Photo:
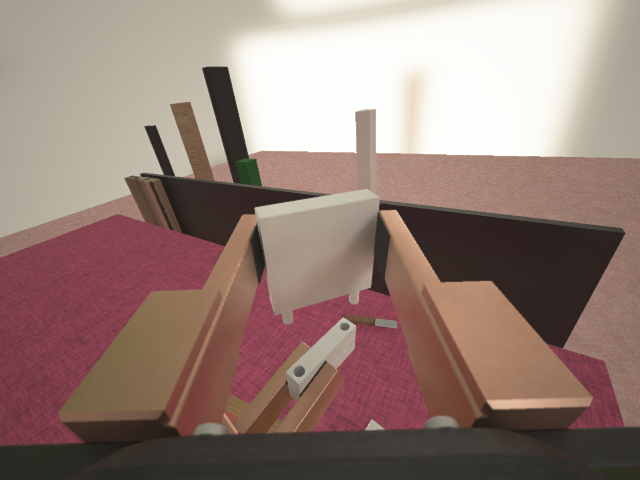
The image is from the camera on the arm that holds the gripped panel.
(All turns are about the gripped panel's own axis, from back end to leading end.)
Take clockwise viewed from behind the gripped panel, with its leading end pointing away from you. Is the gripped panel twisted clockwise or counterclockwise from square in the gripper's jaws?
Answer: counterclockwise

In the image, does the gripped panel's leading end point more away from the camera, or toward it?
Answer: away

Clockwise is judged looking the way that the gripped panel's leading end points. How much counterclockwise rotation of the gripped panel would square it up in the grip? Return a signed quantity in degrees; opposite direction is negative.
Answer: -20

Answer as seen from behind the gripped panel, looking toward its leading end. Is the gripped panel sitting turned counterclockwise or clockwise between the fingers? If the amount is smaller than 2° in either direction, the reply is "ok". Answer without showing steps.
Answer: counterclockwise
